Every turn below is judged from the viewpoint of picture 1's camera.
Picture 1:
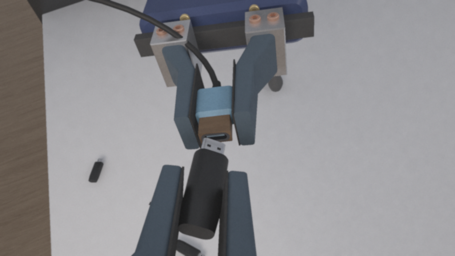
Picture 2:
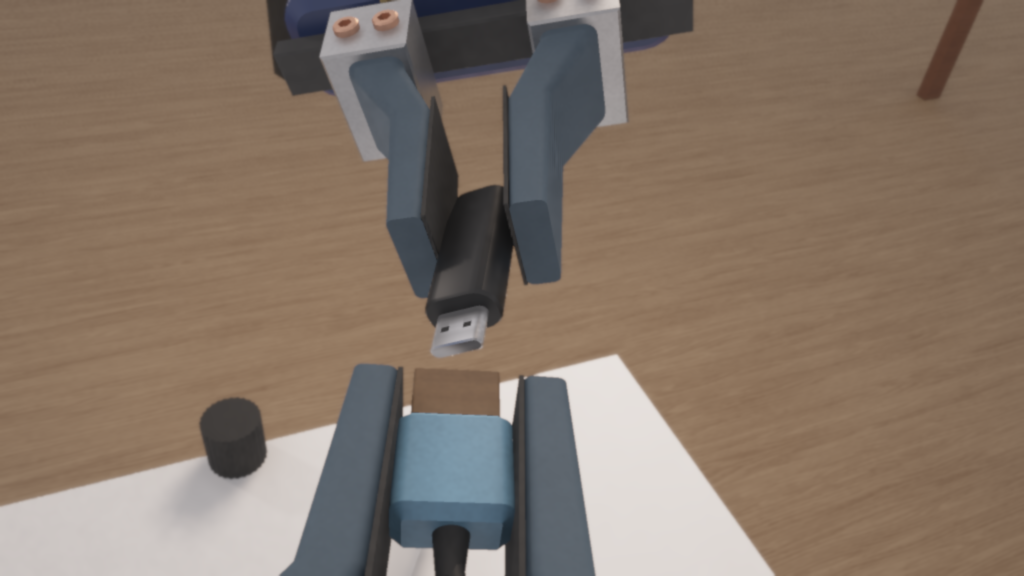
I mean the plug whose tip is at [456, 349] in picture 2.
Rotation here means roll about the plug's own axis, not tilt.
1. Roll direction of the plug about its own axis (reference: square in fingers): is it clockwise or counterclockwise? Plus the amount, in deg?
14 degrees clockwise
